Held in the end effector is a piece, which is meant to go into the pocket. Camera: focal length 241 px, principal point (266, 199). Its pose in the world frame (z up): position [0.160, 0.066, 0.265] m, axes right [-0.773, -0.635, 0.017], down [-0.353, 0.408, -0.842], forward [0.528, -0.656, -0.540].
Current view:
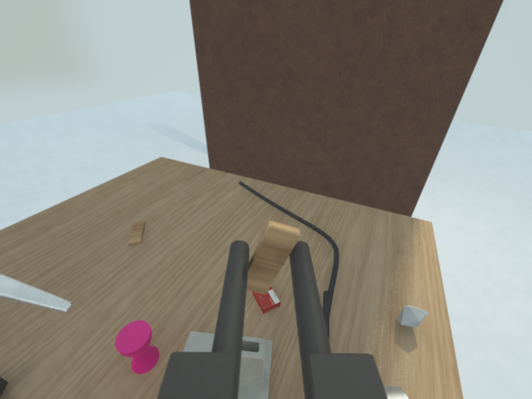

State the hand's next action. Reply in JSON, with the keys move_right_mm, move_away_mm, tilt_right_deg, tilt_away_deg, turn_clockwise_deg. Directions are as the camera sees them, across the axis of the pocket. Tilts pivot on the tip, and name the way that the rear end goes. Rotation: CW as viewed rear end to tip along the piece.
{"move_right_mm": -4.6, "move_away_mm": 0.5, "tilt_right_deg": -19, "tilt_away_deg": 3, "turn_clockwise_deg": 6}

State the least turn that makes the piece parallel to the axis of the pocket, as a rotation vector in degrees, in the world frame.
[-11, 15, 0]

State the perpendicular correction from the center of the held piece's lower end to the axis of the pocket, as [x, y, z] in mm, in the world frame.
[3.6, 2.8, 0.0]

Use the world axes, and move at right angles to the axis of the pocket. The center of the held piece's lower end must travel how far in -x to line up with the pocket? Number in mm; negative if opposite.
-3.6

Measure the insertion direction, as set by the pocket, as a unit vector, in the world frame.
[0.00, 0.00, -1.00]

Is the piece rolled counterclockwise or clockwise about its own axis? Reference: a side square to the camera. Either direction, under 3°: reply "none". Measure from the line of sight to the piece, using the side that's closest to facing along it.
Counterclockwise
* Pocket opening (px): (247, 346)
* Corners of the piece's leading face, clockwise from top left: (240, 282), (264, 288), (264, 294), (240, 288)
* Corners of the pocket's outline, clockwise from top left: (236, 339), (259, 342), (258, 352), (234, 349)
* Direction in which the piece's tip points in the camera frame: [-0.34, 0.78, 0.52]
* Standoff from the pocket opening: 63.5 mm
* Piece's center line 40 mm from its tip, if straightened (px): (251, 234)
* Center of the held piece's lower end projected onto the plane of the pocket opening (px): (253, 346)
